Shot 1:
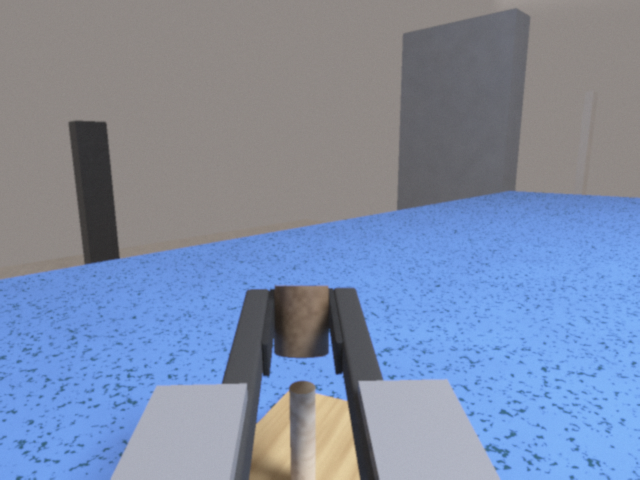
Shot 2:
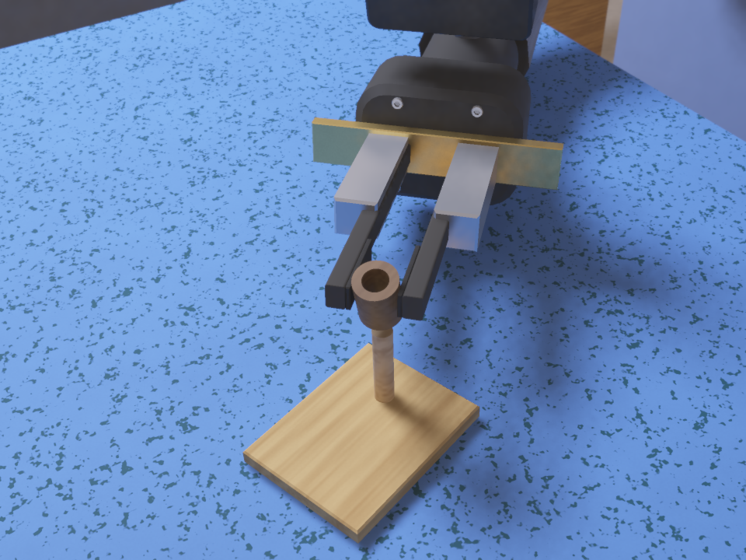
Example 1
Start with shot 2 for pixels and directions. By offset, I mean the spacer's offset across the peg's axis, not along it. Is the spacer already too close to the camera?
Yes

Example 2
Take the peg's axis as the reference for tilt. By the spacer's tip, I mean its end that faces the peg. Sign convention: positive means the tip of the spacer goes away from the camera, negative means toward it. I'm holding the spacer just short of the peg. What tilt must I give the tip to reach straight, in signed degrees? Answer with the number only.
-16

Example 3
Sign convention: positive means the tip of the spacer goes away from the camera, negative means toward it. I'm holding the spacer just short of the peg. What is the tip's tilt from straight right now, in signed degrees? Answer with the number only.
16

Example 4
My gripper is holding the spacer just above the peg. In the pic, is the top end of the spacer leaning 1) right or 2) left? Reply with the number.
2
